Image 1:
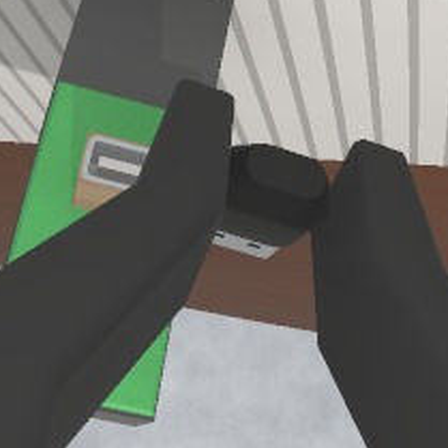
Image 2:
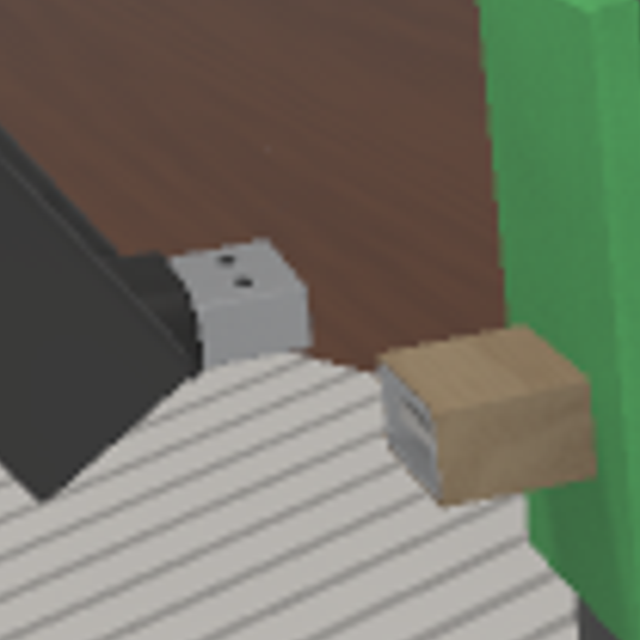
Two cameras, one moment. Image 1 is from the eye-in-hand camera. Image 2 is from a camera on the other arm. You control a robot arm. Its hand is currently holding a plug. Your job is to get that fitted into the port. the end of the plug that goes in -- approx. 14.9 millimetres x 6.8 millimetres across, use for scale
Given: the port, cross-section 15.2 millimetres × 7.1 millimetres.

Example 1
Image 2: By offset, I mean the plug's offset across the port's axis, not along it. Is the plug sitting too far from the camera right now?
Yes
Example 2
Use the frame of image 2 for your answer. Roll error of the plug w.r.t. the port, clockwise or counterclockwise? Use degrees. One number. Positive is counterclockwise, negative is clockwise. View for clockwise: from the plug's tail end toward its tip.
-4
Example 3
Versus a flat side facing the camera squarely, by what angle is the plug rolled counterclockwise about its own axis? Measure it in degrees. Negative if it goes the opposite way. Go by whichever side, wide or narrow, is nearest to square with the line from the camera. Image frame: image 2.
-22
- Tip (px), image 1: (232, 230)
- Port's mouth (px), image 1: (130, 167)
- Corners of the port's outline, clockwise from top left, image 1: (95, 139), (173, 160), (166, 194), (86, 174)
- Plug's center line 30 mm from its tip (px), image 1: (285, 172)
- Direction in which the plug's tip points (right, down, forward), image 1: [-0.31, 0.38, 0.87]
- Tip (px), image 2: (290, 292)
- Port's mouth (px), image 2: (409, 429)
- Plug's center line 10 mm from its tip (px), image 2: (193, 311)
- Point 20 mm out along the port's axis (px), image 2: (206, 470)
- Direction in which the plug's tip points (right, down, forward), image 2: [0.97, -0.19, 0.16]
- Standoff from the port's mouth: 5 mm
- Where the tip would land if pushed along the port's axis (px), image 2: (341, 282)
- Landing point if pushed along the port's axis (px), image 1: (224, 238)
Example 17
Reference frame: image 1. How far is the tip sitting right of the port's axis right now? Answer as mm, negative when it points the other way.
18
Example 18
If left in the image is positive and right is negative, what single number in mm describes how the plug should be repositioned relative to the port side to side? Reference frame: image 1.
+18 mm
